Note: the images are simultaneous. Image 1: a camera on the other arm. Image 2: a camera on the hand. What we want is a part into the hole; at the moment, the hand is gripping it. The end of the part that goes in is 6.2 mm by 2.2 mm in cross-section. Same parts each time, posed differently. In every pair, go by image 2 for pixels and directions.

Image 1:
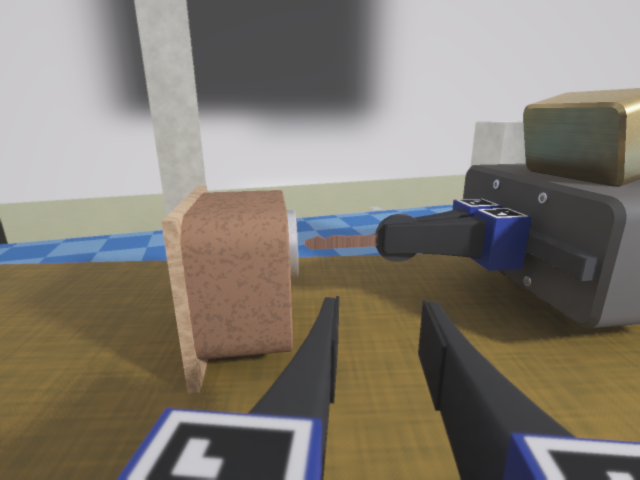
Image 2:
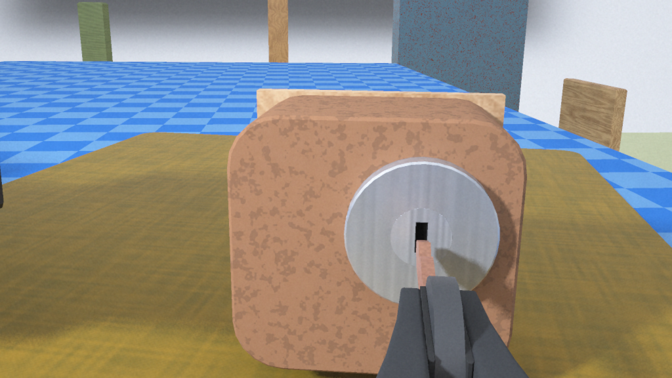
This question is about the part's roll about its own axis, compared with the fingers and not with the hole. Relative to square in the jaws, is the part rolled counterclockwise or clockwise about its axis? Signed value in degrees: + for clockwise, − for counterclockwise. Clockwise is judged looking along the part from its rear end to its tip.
0.0

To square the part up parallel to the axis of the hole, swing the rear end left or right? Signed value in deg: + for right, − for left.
0.0

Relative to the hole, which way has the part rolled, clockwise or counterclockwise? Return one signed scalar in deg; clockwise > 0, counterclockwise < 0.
0.0
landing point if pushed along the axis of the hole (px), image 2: [421, 237]
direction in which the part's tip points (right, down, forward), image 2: [0.09, -0.26, 0.96]

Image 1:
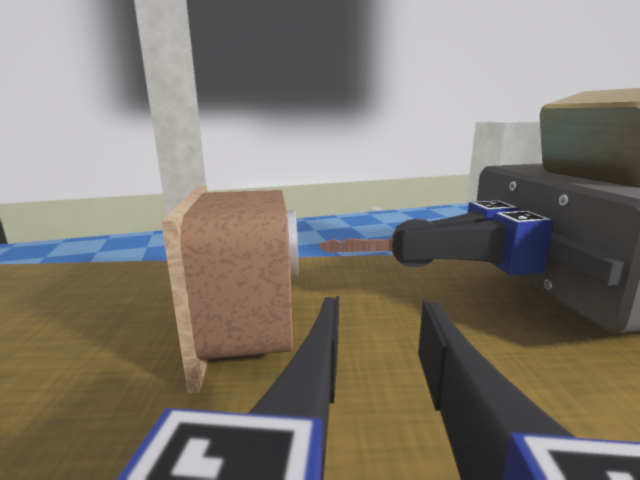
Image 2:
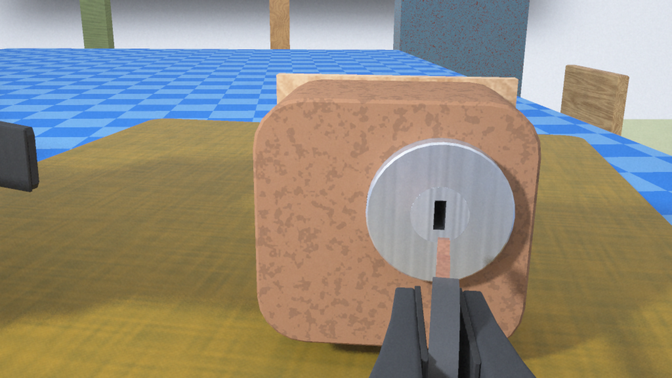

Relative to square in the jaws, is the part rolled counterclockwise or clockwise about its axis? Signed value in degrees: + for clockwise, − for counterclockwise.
0.0

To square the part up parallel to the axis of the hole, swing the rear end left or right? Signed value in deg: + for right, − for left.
4.8

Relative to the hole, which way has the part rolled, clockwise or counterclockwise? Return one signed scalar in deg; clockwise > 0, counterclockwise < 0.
0.0
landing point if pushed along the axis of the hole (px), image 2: [439, 222]
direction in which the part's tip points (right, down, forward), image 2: [0.17, -0.28, 0.94]
